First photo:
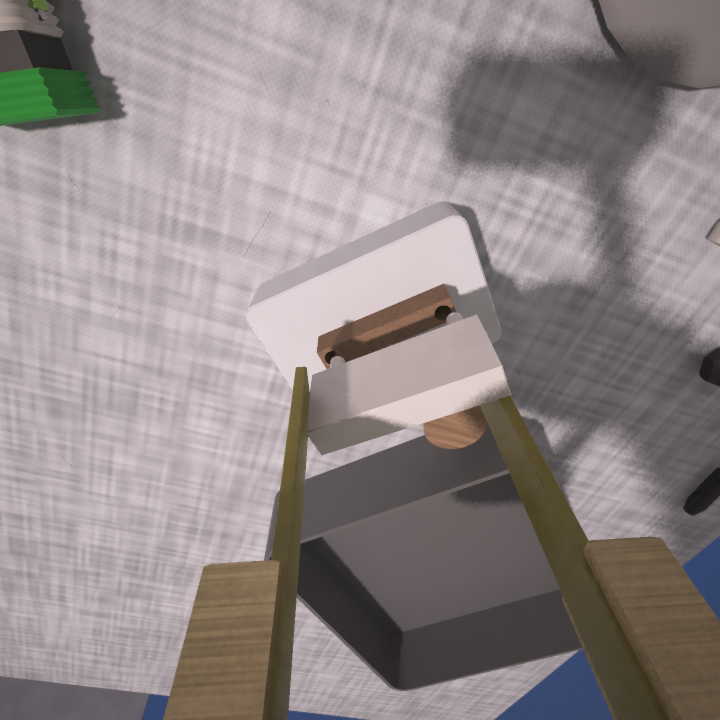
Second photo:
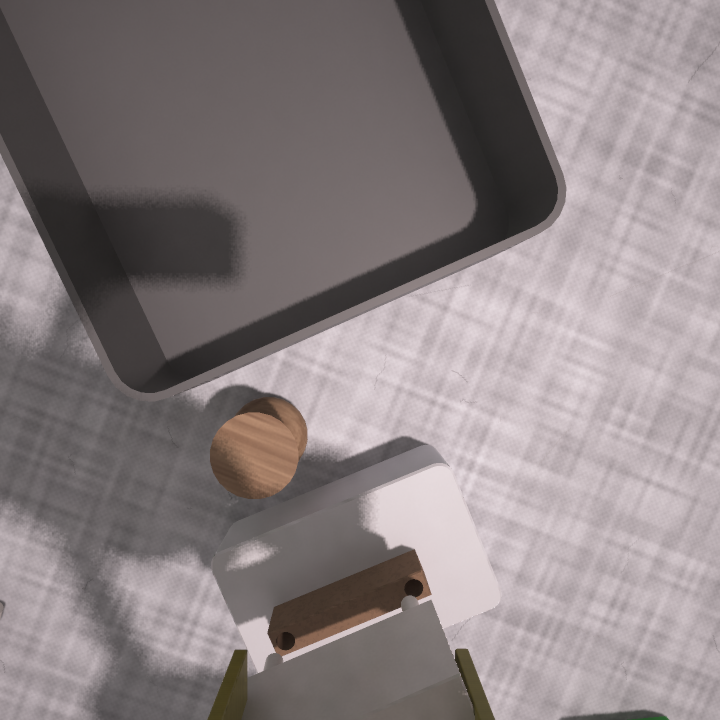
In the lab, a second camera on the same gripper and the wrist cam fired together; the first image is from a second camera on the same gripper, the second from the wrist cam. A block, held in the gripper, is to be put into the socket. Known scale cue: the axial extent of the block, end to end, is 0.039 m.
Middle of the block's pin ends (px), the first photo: (393, 340)
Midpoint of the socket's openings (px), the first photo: (386, 336)
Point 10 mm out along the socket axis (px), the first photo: (388, 350)
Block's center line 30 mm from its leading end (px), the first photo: (402, 395)
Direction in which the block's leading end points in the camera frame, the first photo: [0.00, -0.56, 0.83]
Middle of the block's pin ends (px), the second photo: (342, 631)
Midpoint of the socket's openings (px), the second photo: (349, 614)
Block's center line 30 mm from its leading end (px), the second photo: (344, 716)
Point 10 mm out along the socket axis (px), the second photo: (350, 637)
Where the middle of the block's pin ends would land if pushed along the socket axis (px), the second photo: (342, 618)
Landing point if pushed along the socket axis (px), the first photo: (392, 332)

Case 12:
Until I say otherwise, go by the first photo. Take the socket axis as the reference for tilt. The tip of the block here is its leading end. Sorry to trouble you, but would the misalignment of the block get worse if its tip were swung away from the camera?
No

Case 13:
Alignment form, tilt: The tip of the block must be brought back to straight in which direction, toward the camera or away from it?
The tip must be brought back 3° away from the camera.

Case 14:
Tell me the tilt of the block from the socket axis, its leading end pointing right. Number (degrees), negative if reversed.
2

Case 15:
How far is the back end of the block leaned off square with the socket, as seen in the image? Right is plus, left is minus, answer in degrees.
-2°

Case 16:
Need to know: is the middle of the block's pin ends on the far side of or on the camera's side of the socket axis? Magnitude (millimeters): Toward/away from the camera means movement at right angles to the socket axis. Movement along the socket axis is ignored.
Camera's side, 0.9 mm

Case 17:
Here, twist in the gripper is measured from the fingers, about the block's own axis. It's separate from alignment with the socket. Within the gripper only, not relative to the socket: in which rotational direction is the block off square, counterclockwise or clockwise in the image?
Counterclockwise

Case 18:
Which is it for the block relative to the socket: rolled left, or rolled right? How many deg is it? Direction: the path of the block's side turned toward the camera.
Right, 1°

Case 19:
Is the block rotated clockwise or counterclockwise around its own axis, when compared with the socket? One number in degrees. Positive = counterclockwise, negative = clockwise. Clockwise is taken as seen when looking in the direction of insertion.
-1
